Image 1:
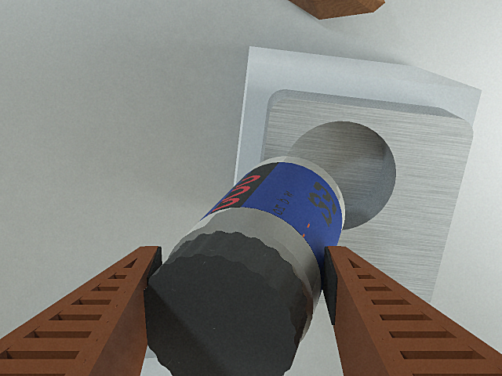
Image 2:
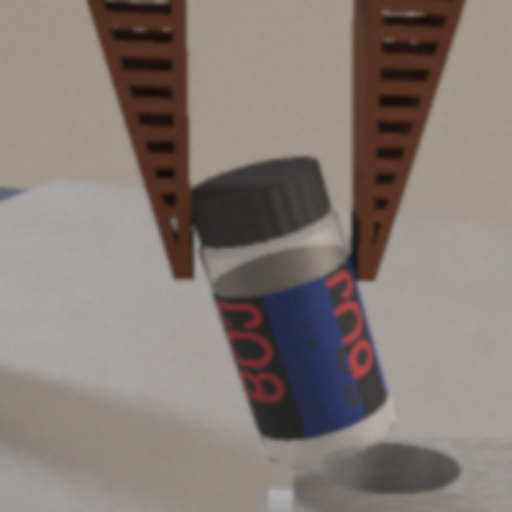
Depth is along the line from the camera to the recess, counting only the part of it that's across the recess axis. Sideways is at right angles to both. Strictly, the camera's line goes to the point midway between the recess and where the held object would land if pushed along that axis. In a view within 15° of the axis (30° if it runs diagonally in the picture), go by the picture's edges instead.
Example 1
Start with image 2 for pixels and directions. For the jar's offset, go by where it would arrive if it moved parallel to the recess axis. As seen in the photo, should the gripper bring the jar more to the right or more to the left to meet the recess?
It should bring it more to the right.
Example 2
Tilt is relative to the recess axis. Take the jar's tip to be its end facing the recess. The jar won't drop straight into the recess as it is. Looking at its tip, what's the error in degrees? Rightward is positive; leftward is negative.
+16°
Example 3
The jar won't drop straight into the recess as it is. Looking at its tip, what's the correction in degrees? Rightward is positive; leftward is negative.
-16°
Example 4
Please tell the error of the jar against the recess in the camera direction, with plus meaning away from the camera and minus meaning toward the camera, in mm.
-9.3 mm
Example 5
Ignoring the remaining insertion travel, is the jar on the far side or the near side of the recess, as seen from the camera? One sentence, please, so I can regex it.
It is on the near side.
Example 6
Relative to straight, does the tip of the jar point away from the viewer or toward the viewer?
away
